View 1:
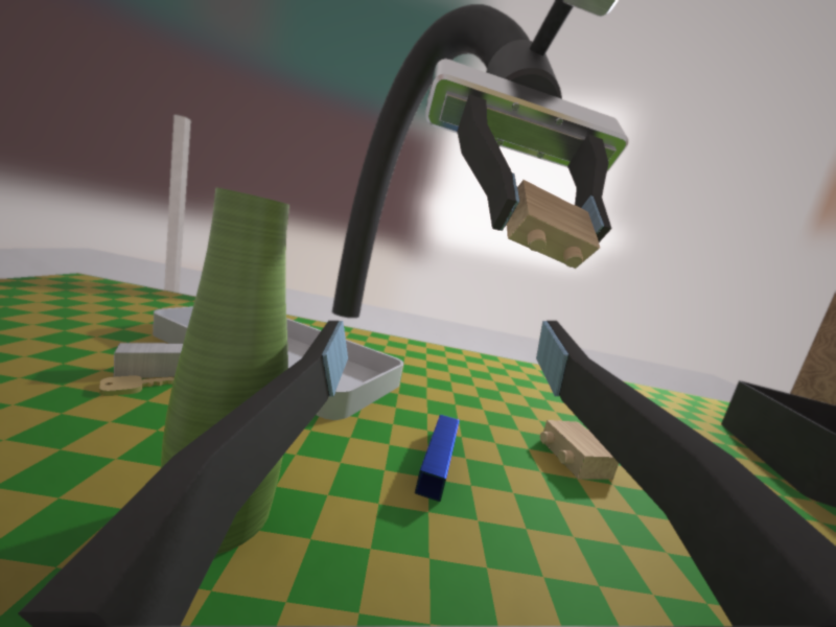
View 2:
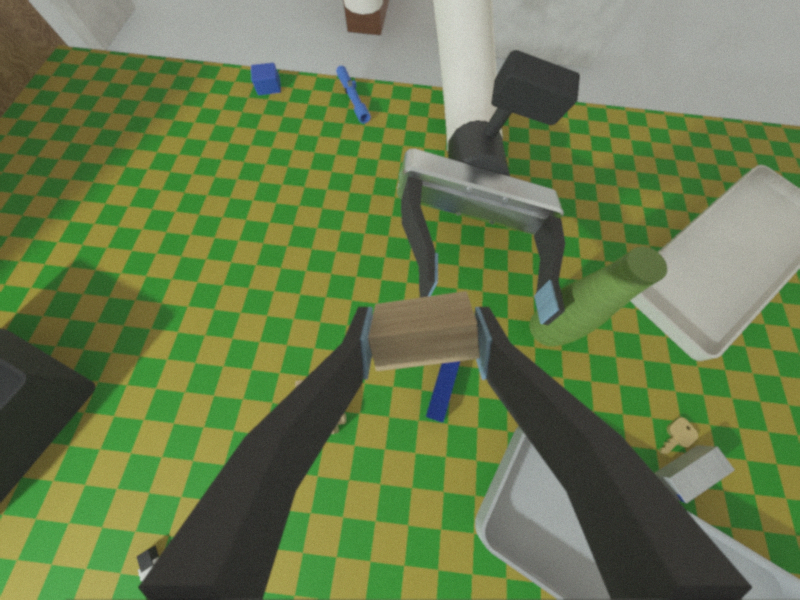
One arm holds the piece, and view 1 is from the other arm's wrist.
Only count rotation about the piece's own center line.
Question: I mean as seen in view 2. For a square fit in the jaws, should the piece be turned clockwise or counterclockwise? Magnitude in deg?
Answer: Clockwise, 9 degrees
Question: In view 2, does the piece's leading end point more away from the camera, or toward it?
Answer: Away
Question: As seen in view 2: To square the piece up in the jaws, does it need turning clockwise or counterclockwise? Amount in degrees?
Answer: Clockwise, 9 degrees
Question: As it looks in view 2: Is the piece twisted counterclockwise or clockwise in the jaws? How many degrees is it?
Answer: Counterclockwise, 9 degrees
